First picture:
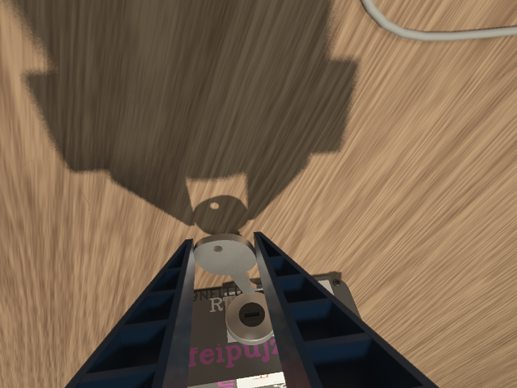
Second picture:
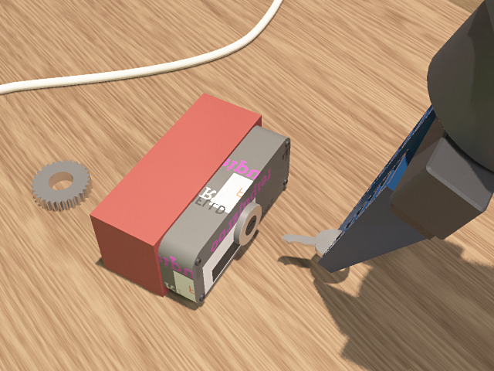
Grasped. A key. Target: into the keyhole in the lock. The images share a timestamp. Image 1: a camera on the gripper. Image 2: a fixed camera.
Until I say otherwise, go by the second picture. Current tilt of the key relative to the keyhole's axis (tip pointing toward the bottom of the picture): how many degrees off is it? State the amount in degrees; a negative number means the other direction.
17.4
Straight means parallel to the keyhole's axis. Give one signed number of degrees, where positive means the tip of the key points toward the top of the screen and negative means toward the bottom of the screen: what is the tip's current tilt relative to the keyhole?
-17.4
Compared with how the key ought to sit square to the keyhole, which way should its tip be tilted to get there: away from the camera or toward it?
Away from the camera
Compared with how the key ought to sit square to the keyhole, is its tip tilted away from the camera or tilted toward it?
Toward it
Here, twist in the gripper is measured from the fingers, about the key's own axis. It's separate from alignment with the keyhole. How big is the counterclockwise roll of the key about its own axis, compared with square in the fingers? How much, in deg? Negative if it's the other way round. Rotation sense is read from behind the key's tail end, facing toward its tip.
-9.7
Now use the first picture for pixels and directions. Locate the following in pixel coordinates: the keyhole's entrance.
[251, 314]
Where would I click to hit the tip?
[252, 292]
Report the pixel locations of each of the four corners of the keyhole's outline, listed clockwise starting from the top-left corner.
[244, 313], [259, 310], [259, 315], [244, 317]
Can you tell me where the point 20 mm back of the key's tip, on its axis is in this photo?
[236, 270]
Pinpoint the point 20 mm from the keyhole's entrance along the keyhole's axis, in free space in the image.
[251, 291]
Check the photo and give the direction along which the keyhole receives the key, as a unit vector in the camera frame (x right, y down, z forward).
[-0.01, 0.76, 0.65]
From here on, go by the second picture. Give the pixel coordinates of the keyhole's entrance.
[251, 225]
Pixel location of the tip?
[281, 238]
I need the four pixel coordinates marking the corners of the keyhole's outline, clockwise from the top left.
[254, 219], [254, 222], [247, 231], [247, 228]
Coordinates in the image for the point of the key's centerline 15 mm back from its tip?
[307, 241]
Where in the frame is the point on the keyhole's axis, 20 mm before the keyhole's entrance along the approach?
[281, 238]
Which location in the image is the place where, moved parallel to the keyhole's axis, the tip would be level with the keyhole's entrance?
[250, 224]
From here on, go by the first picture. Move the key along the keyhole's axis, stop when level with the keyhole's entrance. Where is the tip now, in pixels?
[253, 316]
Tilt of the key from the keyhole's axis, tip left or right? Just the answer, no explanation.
right
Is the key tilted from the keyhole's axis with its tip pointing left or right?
right
